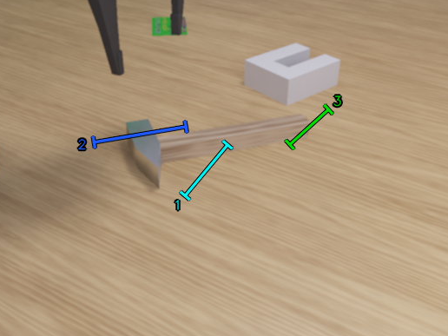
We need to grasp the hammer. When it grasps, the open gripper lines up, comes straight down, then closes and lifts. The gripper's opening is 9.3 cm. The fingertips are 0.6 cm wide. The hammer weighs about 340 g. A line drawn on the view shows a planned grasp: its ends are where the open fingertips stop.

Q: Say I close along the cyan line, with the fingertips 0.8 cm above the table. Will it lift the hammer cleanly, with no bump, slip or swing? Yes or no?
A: No
